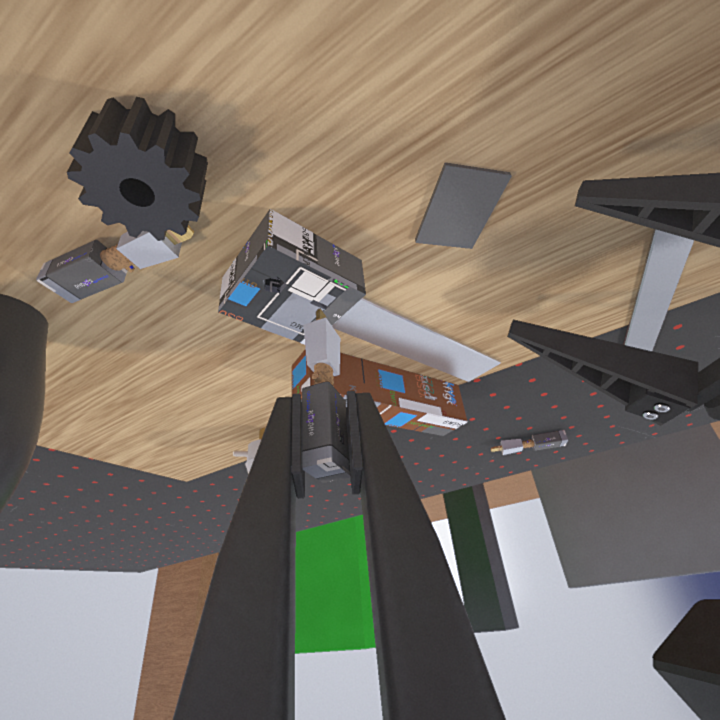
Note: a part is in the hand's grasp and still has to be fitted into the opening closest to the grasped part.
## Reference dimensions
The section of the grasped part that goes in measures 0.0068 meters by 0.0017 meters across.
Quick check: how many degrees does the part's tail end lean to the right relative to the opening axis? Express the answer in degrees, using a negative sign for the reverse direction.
0
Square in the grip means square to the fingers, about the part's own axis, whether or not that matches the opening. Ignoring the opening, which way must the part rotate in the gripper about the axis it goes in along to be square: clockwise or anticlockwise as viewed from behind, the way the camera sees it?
clockwise
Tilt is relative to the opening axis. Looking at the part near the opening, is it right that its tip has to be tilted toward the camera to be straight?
Yes
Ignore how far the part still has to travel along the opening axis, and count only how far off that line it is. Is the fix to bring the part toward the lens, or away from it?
Away from the lens, 4.4 mm.
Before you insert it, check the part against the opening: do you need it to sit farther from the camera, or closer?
Farther
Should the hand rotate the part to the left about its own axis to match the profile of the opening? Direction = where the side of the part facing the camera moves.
Yes
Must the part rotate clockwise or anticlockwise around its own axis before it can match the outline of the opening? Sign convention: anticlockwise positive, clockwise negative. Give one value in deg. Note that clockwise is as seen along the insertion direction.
30
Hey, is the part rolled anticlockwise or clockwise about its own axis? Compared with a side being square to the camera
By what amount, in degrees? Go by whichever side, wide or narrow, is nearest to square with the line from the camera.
24° anticlockwise
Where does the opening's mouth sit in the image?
(319, 305)
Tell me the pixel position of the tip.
(321, 312)
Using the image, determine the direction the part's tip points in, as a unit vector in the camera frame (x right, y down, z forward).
[-0.08, -0.82, 0.56]
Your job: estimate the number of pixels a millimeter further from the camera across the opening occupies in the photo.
1.7
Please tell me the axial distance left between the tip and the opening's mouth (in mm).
7.5
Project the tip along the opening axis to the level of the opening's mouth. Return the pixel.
(321, 297)
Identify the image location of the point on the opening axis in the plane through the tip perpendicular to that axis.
(320, 320)
